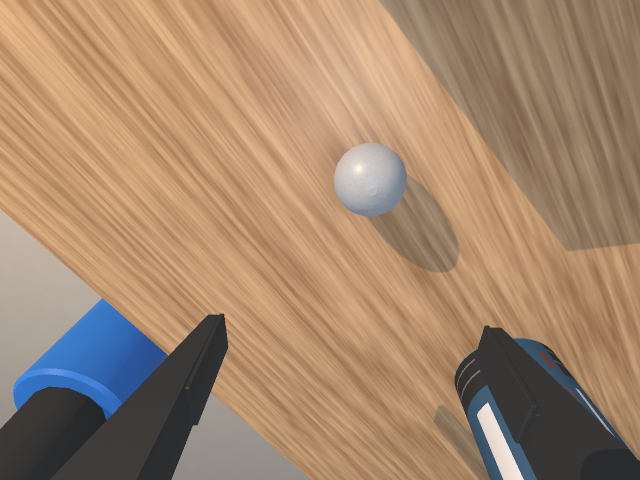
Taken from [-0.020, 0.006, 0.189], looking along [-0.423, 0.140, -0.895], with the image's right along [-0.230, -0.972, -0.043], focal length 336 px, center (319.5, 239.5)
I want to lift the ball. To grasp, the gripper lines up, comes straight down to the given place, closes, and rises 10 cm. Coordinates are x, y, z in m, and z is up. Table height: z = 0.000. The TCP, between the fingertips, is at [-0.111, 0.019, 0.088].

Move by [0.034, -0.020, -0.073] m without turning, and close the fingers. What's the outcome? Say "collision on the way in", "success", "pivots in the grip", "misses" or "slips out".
success

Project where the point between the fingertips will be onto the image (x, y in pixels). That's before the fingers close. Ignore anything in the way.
[370, 186]

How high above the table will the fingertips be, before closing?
0.015 m
